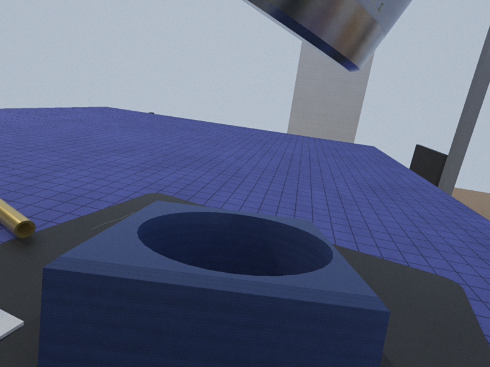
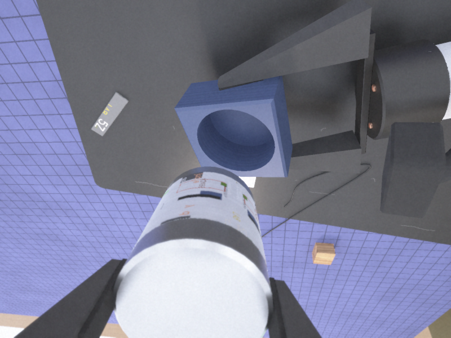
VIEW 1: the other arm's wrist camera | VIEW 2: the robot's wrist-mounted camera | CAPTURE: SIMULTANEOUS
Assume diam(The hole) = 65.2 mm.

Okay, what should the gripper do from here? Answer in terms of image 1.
Tilt the grasped can's back end 24° left and 21° away from the camera, pivoting on its leading end. Shift the grasped can 0.4 cm left. Then guide it straight in.
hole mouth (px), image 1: x=236, y=234
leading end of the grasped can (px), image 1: x=277, y=23
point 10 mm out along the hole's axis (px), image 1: x=240, y=206
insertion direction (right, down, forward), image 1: [-0.13, 0.98, 0.11]
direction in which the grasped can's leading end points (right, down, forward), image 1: [-0.51, 0.75, 0.43]
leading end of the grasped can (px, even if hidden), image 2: x=209, y=209
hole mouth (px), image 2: x=234, y=143
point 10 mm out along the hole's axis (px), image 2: x=231, y=151
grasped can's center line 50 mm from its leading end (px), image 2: x=201, y=258
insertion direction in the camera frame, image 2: [0.27, -0.71, 0.65]
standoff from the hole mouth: 7.0 cm
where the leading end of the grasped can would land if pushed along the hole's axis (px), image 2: x=235, y=139
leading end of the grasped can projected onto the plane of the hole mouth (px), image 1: x=248, y=238

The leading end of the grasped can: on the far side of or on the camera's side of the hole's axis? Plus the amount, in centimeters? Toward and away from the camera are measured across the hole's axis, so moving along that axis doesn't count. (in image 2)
camera's side, 0.5 cm
